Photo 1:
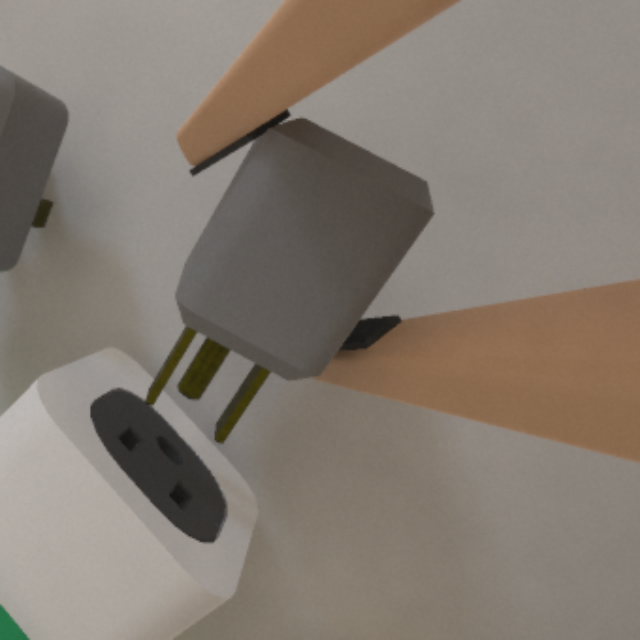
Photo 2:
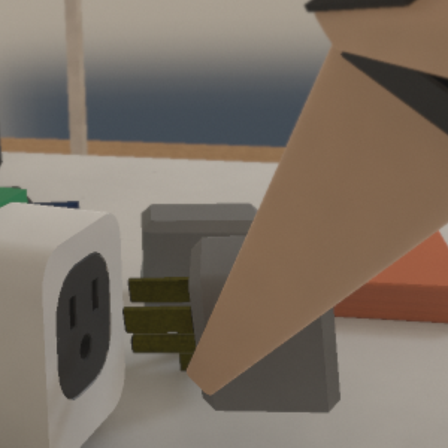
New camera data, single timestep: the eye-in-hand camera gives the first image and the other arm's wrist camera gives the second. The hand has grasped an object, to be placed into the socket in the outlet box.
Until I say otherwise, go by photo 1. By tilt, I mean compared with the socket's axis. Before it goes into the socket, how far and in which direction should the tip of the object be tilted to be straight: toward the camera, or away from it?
5° toward the camera
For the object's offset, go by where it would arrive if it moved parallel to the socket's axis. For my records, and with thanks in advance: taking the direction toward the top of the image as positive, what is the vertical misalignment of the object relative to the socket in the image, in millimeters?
+4.3 mm
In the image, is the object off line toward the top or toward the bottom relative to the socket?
Toward the top
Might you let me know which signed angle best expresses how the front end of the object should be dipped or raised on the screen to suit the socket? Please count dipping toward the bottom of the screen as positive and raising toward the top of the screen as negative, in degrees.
-15°
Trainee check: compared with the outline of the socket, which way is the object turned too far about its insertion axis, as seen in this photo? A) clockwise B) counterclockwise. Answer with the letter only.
B
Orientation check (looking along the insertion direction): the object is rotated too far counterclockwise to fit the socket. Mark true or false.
True
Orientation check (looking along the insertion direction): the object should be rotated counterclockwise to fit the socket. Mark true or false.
False
